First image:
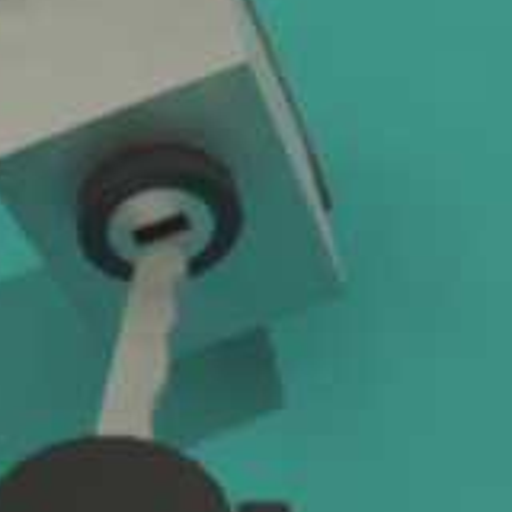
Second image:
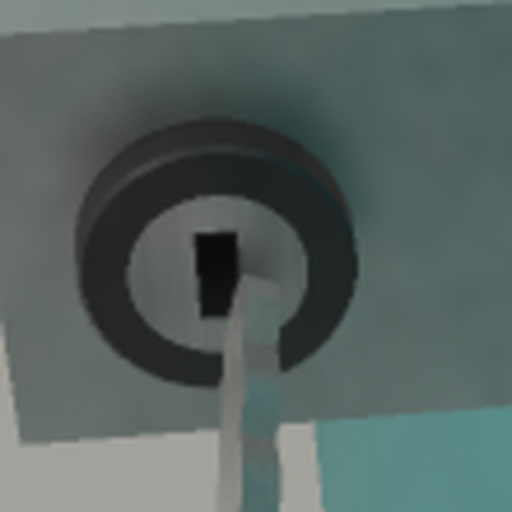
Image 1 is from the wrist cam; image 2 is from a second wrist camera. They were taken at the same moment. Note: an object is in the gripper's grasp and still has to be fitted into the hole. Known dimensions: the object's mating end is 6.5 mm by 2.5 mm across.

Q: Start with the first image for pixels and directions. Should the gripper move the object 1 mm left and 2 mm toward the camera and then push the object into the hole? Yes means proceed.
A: No. Tilt the object's rear end 15° right and 3° away from the camera, pivoting on its leading end. Roll it 21° counterclockwise, as seen from its rear end. Then make that move, and push it straight in.

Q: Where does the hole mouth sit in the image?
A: (161, 229)

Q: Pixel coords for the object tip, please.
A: (169, 253)

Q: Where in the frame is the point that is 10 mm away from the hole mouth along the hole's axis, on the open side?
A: (171, 289)

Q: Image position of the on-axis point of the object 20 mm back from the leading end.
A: (141, 380)

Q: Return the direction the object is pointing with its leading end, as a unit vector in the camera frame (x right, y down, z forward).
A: [0.13, -0.78, 0.61]

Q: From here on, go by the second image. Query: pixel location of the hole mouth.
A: (218, 275)

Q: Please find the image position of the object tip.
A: (256, 287)

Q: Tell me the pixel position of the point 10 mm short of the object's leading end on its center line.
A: (252, 398)

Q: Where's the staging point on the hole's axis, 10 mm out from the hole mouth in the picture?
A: (227, 355)

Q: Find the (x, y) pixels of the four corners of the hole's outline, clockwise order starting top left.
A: (192, 232), (237, 229), (243, 316), (200, 319)

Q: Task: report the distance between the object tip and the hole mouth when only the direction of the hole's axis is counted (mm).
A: 2

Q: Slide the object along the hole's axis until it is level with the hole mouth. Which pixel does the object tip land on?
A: (254, 274)

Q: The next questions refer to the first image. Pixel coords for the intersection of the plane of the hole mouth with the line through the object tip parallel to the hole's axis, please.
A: (167, 243)
